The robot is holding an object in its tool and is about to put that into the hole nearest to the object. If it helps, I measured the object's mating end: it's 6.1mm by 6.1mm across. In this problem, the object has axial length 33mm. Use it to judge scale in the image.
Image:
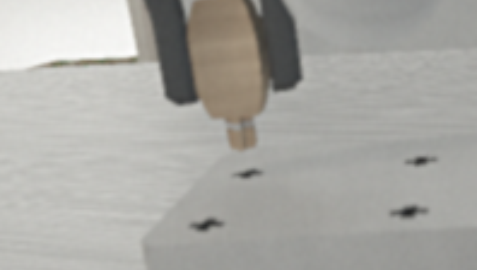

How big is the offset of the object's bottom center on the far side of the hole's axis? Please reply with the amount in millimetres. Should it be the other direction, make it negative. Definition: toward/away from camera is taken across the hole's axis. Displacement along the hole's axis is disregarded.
0
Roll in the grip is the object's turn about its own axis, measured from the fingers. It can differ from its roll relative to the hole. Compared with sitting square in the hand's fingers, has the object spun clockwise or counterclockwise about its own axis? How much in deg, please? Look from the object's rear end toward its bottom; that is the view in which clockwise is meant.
Can't tell exactly from this view: somewhere between 47° clockwise and 6° clockwise. A closer look or another angle would help.
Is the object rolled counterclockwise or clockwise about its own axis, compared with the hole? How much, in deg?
Unclear from this view: somewhere between 23° clockwise and 18° counterclockwise. A closer look or another angle would help.
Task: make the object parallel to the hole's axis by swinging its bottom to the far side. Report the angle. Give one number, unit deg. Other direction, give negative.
0
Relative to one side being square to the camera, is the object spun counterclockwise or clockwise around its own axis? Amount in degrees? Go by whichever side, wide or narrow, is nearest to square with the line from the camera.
Can't tell exactly from this view: probably between 25° clockwise and 16° counterclockwise. A closer look or another angle would help.
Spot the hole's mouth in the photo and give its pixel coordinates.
(247, 173)
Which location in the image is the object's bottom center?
(244, 148)
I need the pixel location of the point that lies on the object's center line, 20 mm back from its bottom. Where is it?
(229, 57)
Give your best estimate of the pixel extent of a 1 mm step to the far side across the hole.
1.2
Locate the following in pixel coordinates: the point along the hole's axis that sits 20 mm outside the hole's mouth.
(233, 84)
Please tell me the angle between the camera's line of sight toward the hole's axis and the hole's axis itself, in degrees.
75
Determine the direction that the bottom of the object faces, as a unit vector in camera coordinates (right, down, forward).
[0.13, 0.93, 0.34]
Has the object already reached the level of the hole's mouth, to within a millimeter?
no
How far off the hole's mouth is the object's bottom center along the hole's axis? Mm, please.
6 mm
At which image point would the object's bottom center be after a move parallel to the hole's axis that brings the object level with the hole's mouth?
(248, 173)
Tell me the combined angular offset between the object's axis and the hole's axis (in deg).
0
